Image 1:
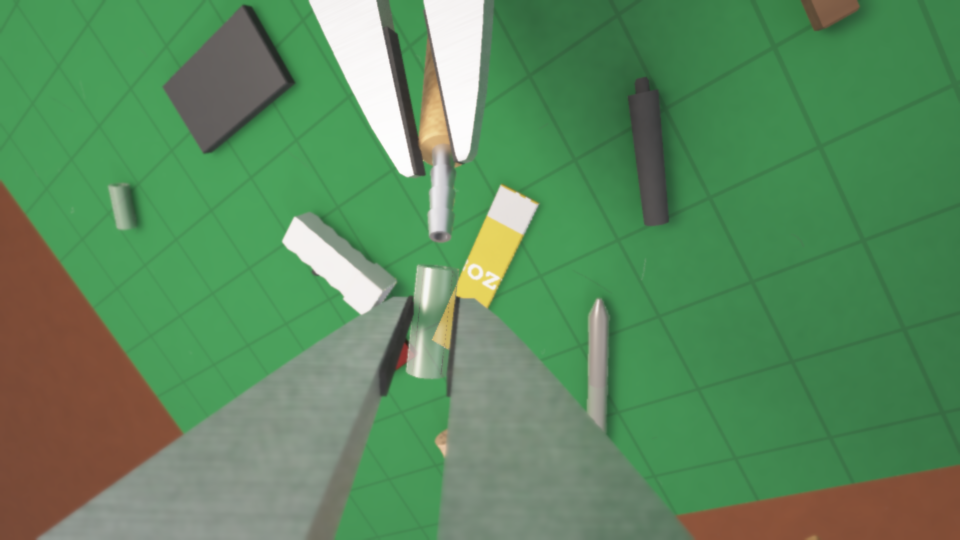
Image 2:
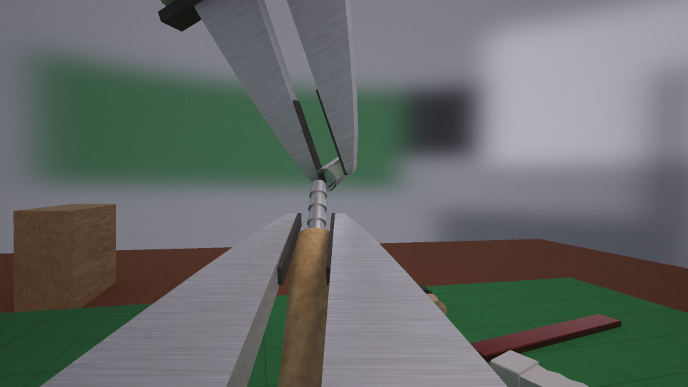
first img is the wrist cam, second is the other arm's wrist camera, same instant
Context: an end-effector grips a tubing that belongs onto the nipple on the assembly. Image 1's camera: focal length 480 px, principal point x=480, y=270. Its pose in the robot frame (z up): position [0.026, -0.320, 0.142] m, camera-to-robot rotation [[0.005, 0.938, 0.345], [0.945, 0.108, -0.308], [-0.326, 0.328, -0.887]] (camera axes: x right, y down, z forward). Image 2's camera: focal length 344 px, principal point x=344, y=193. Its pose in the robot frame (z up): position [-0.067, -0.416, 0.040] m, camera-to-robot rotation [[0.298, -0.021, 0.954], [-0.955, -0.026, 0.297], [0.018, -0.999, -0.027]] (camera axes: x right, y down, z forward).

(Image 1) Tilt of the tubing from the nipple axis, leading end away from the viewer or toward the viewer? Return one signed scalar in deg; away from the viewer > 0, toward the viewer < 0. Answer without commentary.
-32.3

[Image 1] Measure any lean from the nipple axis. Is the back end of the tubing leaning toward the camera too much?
No

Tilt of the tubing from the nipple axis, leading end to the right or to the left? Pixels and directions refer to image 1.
right

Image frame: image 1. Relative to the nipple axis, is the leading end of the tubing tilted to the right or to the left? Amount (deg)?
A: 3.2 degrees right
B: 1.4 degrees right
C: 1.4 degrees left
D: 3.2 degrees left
A

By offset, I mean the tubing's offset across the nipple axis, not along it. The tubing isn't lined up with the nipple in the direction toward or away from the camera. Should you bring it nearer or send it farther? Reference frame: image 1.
Nearer

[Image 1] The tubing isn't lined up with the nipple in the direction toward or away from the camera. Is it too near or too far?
Too far
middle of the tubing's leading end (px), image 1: x=438, y=266
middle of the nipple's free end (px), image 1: x=440, y=236
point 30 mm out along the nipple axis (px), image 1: x=433, y=357
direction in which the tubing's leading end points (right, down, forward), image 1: [0.11, -0.99, -0.07]
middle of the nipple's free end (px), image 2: x=318, y=184
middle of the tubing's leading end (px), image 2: x=325, y=180
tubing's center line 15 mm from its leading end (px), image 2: x=337, y=170
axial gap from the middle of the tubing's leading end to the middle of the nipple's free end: 6.0 mm
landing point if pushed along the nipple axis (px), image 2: x=324, y=190
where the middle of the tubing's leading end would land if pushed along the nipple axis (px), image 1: x=439, y=245

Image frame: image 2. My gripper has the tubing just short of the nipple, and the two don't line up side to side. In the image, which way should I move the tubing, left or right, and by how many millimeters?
Left, 2.4 mm

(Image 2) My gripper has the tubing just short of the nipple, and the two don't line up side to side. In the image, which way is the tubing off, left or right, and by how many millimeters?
Right, 2.4 mm

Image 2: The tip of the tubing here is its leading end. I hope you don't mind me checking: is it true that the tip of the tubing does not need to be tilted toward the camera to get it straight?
Yes

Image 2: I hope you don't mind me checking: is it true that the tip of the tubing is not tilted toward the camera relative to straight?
No
